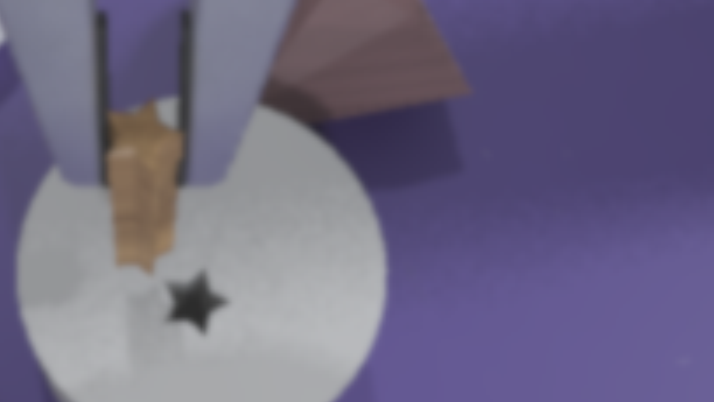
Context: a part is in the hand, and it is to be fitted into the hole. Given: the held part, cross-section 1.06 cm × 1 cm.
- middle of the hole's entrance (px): (193, 301)
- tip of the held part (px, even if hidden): (141, 250)
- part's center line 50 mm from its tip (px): (141, 133)
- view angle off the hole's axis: 15°
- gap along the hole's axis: 11.4 mm
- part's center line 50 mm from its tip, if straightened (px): (141, 133)
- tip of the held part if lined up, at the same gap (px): (196, 284)
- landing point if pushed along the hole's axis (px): (142, 269)
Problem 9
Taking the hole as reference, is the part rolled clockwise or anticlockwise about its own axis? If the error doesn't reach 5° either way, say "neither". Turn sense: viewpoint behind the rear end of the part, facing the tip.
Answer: neither
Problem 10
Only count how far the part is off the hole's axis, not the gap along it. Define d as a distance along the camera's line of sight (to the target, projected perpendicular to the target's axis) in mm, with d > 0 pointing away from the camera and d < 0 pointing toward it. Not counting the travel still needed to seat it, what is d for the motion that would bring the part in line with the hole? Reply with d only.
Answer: -5.5
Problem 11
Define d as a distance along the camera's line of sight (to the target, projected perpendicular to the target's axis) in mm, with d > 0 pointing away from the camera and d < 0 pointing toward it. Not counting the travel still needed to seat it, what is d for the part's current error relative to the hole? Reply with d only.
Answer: 5.5
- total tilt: 0°
